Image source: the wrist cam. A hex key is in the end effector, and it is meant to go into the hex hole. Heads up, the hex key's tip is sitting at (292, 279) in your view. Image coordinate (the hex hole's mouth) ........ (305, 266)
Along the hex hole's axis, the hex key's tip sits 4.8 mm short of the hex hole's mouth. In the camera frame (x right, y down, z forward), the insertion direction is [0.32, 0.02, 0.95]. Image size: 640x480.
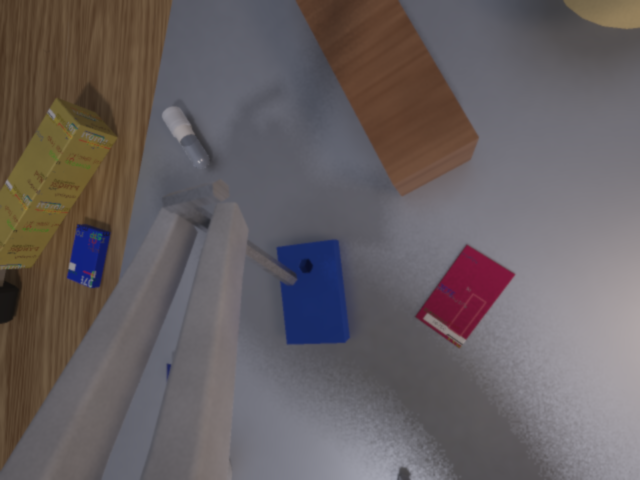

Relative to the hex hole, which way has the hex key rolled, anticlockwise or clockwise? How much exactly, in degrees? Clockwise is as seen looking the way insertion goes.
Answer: 6.5° clockwise
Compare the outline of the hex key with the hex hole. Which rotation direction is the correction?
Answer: Counterclockwise
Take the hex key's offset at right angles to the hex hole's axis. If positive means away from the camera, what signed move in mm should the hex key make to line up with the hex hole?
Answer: -6.8 mm
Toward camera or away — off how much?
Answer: 6.8 mm away from the camera.
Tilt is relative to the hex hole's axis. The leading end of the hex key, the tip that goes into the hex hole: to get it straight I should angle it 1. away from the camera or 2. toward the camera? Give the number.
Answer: 1
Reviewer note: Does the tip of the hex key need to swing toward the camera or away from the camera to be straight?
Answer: The tip needs to swing 12.0° away from the camera.
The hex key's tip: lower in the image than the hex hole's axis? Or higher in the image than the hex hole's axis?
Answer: Lower
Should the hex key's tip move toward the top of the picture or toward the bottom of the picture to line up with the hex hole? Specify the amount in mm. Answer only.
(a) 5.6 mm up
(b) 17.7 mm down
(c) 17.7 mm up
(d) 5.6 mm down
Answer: a
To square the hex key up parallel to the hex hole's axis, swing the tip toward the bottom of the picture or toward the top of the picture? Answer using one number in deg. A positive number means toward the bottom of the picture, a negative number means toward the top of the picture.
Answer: -30.9
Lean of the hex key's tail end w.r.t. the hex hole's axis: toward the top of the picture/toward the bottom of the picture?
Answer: Up
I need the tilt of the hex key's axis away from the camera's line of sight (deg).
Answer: 45.4
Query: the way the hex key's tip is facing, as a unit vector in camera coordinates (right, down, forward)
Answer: [0.54, 0.48, 0.70]
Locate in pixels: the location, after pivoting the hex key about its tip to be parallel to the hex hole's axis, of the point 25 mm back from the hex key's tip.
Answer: (270, 284)
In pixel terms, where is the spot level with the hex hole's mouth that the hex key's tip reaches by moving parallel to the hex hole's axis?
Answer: (295, 278)
